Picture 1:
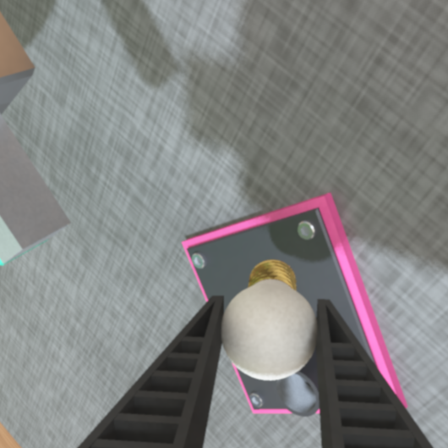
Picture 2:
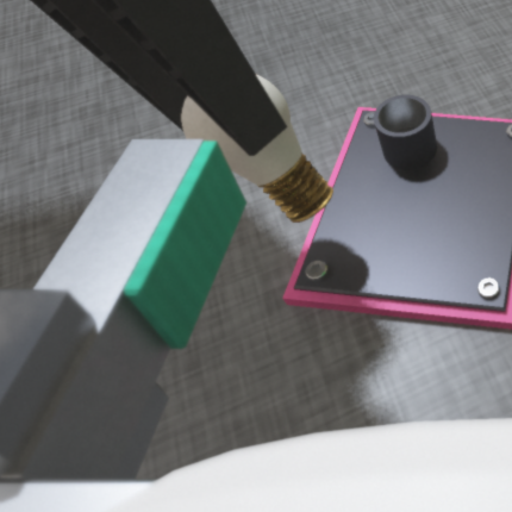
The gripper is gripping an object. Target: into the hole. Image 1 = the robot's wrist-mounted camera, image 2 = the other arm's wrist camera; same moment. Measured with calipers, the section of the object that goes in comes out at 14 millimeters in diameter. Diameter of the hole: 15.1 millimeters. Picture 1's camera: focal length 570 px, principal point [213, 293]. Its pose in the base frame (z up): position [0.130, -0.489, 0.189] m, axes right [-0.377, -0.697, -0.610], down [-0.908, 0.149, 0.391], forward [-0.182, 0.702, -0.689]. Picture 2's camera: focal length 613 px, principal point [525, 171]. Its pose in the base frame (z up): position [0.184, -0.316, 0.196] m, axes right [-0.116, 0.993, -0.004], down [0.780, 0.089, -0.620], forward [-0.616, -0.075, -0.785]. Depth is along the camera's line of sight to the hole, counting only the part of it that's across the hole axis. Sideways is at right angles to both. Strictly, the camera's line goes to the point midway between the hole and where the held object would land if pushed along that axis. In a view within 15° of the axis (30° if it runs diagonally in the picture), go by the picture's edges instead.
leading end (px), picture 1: [272, 280]
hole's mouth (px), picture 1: [295, 392]
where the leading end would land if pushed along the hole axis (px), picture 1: [283, 272]
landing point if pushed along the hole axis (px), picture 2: [318, 218]
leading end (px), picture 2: [312, 205]
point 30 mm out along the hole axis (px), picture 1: [243, 445]
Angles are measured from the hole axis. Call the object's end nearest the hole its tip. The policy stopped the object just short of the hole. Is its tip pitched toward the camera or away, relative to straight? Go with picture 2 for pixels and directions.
Its tip is pitched toward the camera.
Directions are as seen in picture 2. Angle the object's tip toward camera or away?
away
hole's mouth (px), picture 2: [402, 115]
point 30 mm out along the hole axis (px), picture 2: [385, 39]
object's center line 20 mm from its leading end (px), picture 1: [270, 313]
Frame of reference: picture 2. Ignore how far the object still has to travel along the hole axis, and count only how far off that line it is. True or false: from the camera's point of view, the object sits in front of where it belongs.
True
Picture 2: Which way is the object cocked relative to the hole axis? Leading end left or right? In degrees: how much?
18° right
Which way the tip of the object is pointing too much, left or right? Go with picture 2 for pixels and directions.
It points too much to the right.
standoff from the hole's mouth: 6.2 mm
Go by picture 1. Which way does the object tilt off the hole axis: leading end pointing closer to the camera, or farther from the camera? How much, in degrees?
21° farther
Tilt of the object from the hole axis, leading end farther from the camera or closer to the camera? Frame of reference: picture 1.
farther
